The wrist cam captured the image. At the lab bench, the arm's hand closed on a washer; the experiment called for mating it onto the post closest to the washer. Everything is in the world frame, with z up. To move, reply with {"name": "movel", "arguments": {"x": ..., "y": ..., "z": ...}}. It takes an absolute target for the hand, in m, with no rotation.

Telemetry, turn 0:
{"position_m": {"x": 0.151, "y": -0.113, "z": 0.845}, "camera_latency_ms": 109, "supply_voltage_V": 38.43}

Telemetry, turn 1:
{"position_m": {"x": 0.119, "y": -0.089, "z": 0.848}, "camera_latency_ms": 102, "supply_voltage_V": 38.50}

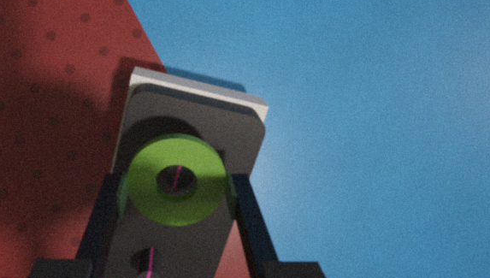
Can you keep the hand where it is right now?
{"name": "movel", "arguments": {"x": 0.119, "y": -0.089, "z": 0.848}}
